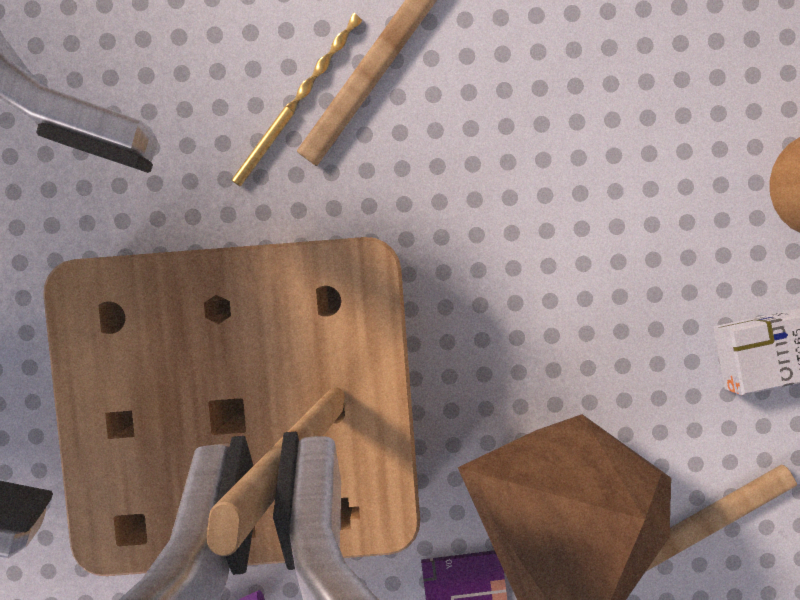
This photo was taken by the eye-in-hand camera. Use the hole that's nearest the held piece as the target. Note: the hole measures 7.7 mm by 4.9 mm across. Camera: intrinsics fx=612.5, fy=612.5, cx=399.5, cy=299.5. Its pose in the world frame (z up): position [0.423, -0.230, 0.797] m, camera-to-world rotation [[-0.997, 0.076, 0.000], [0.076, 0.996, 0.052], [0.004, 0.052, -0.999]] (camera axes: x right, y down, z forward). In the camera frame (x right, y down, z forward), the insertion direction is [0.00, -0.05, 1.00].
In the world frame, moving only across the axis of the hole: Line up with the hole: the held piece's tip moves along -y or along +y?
+y
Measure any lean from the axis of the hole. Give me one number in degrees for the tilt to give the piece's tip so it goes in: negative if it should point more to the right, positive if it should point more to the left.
+5°
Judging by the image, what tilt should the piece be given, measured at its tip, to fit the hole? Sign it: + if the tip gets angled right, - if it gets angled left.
-5°
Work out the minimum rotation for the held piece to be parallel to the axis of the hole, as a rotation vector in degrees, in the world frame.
[0, -5, 0]
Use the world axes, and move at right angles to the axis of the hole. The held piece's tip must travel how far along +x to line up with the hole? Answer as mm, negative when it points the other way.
0.4
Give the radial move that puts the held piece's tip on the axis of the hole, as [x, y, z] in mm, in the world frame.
[0.4, 1.9, 0.0]
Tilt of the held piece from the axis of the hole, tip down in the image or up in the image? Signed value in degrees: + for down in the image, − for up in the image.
0
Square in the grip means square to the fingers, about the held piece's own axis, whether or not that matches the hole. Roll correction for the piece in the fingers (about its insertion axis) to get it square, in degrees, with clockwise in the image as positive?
-12°
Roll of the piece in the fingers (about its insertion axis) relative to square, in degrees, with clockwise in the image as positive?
12°
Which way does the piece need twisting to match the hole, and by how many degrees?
Counterclockwise, 12°
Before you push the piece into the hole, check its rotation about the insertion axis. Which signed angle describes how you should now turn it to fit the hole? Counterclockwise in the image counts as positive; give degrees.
+12°
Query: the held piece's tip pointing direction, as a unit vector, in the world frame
[-0.10, 0.00, -1.00]
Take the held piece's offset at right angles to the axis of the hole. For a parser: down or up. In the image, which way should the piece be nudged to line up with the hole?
down
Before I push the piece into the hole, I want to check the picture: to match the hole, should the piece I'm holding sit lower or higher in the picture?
lower
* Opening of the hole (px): (334, 408)
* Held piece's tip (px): (335, 401)
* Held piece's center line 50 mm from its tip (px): (276, 468)
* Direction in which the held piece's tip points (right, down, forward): [0.09, -0.06, 0.99]
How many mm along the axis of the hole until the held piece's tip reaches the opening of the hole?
Hard to tell when looking along the axis: roughly 0 to 9 mm. A side view would help.
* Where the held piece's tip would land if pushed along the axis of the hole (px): (335, 400)
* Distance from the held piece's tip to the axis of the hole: 1.9 mm
